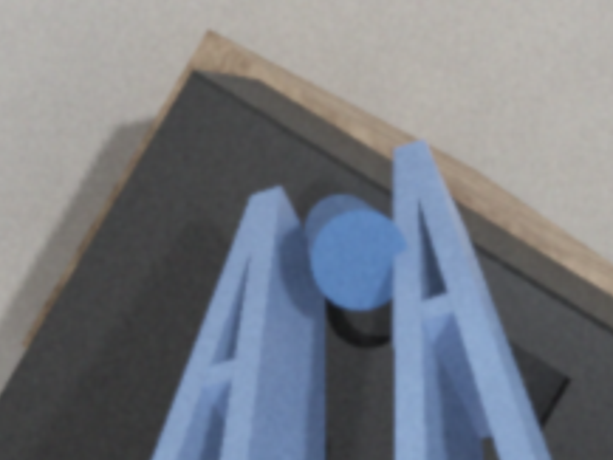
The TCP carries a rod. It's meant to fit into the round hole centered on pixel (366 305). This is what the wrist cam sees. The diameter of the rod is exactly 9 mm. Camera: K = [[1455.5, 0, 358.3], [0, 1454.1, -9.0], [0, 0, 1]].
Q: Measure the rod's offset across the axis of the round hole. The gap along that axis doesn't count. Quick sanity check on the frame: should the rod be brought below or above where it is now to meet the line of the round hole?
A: Below

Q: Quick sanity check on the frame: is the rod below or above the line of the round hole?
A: Above

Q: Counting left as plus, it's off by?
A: 2.9 mm

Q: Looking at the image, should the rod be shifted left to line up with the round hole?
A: No

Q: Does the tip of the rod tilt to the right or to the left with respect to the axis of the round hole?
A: Left

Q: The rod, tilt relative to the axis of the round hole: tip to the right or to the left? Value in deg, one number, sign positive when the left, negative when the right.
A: 12

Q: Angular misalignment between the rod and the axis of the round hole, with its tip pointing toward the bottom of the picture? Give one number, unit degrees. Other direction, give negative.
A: 1
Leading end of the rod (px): [341, 232]
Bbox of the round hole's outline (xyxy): [324, 262, 409, 348]
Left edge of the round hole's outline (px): [324, 304]
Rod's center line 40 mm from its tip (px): [358, 257]
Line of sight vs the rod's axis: 4°
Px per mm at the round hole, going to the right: 8.2
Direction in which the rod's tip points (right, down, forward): [-0.05, 0.11, 0.99]

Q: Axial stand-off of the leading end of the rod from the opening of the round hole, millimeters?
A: Unclear when looking along the axis: about 0 to 17 mm. A look from the side would settle it.
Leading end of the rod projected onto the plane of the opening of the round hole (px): [343, 231]
